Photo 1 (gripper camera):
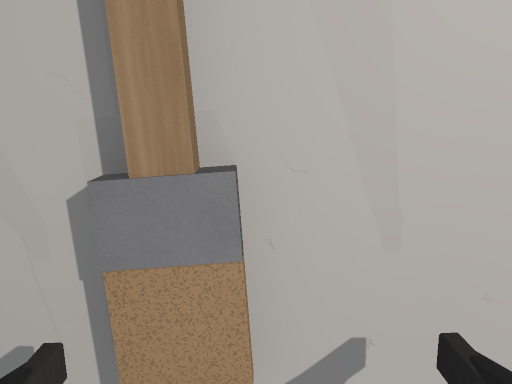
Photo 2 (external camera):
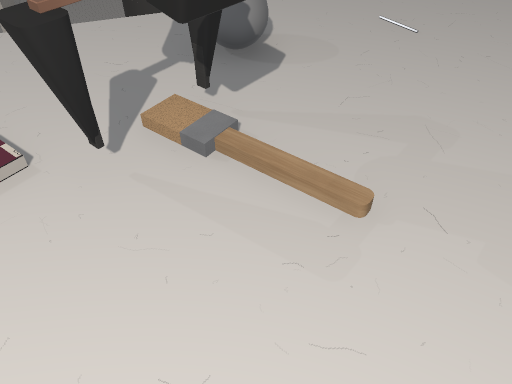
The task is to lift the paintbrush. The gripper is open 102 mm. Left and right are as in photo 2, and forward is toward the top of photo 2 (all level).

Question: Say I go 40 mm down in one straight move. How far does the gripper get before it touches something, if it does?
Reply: About 22 mm
